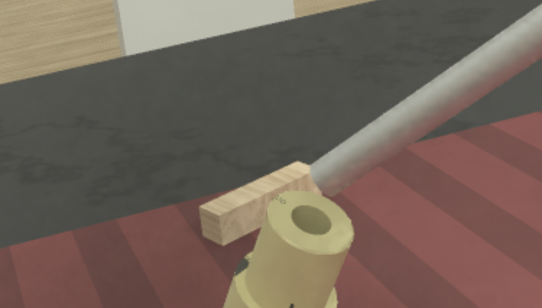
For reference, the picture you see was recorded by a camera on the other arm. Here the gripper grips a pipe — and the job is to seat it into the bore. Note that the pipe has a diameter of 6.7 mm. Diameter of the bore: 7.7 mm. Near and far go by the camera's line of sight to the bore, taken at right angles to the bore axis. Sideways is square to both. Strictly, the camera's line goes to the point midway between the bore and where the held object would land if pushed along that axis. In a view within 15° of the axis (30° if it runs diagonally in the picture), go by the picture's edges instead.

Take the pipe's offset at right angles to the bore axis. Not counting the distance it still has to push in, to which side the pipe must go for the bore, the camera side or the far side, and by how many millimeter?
To the far side, 1.5 mm.
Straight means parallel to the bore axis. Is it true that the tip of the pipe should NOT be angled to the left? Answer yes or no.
yes
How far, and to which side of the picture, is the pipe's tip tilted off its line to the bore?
30° to the left
